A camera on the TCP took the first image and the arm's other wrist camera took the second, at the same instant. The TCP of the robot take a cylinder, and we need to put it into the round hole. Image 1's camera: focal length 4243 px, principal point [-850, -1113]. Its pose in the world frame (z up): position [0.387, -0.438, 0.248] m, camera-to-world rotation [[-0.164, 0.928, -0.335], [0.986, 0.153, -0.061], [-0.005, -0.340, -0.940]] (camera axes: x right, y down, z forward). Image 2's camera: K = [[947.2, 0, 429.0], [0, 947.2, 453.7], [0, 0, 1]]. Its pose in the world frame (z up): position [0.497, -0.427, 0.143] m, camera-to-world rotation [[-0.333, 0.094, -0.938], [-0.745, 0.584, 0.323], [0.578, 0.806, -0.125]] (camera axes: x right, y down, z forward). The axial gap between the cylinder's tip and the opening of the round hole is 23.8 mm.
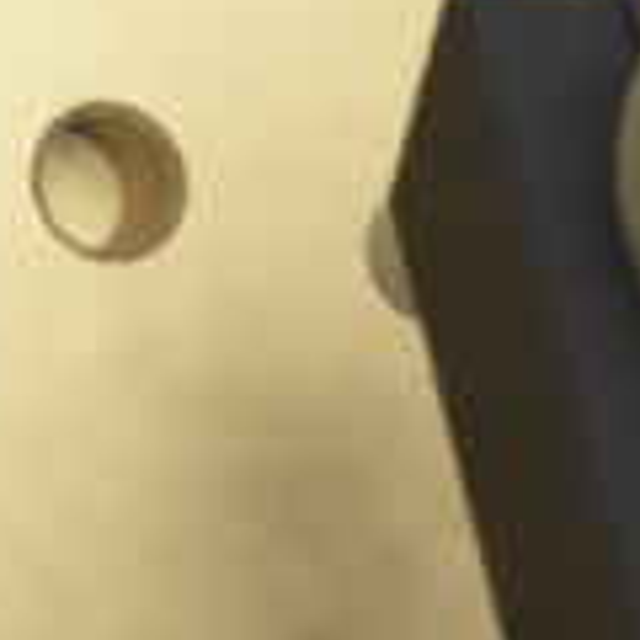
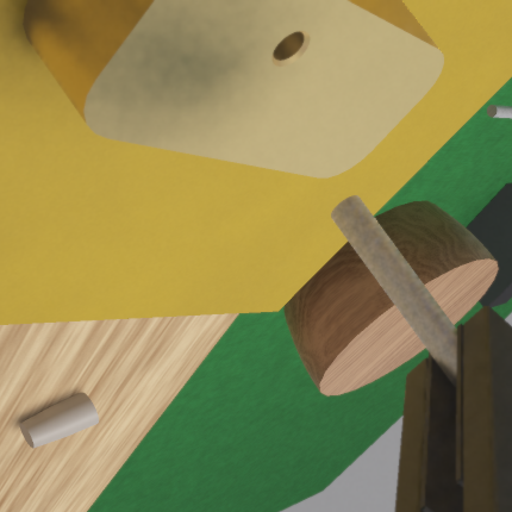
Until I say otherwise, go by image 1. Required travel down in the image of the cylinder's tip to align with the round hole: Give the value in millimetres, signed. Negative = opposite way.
-4
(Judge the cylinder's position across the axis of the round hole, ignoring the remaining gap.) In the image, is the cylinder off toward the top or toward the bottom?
Bottom
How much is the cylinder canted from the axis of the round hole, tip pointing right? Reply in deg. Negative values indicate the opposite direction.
0
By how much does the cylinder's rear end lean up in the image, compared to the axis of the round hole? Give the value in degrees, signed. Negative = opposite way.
0
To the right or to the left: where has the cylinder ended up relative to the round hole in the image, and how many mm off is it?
To the right, 6 mm
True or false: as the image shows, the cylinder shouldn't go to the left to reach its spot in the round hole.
False
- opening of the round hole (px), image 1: [109, 181]
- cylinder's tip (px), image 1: [432, 254]
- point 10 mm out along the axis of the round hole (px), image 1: [163, 167]
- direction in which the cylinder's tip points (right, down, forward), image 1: [0.00, 0.34, 0.94]
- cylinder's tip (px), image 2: [345, 207]
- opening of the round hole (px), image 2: [291, 49]
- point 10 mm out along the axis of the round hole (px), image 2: [330, 102]
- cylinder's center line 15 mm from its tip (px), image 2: [407, 292]
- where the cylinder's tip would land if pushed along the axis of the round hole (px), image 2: [249, 77]
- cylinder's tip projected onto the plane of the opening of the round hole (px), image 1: [267, 276]
